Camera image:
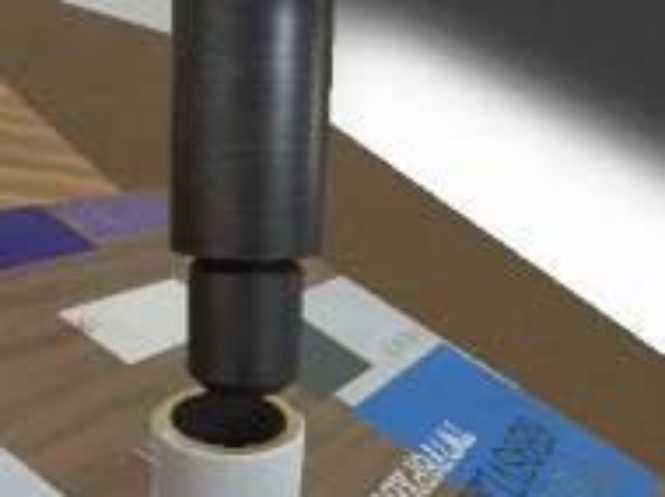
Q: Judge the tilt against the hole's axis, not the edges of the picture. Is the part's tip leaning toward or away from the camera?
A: It's leaning toward the camera.
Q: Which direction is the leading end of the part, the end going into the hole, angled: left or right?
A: right
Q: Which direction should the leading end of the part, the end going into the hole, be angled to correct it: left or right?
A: left
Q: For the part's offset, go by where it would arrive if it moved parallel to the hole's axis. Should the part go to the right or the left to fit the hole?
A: It should go to the left.
